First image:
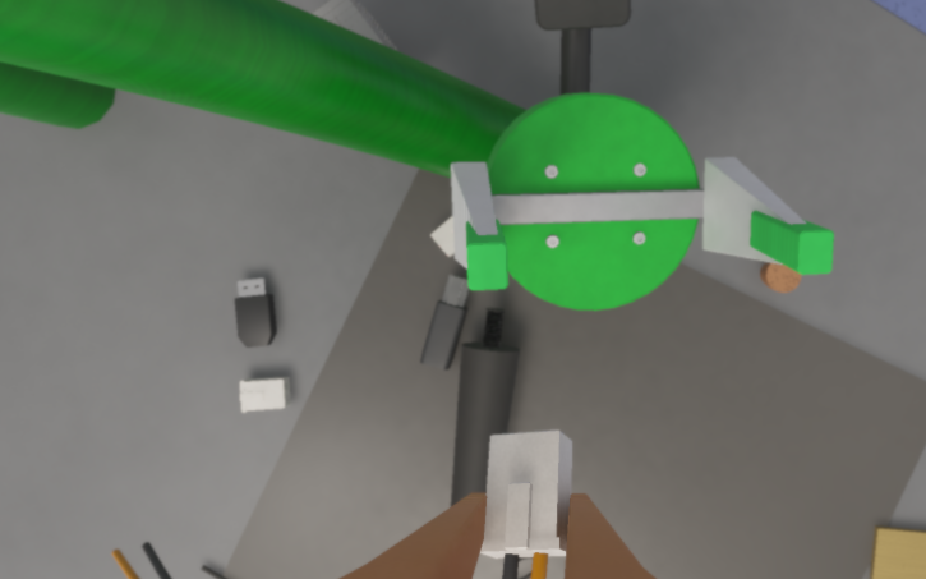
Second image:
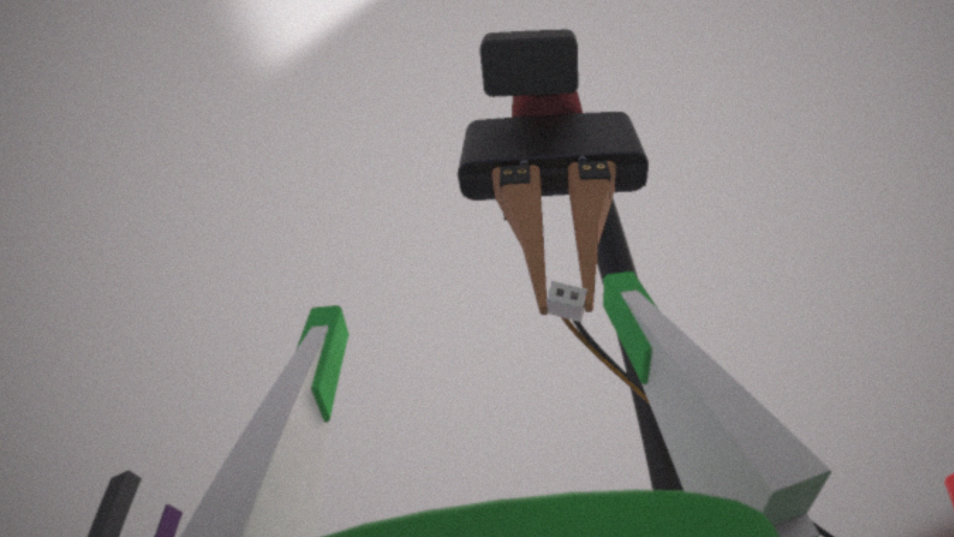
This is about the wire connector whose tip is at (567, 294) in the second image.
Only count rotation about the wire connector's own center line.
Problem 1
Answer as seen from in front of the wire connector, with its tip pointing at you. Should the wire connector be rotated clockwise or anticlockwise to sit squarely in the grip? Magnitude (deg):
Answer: Anticlockwise, 18°

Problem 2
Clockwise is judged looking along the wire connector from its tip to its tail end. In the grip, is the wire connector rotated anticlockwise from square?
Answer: No
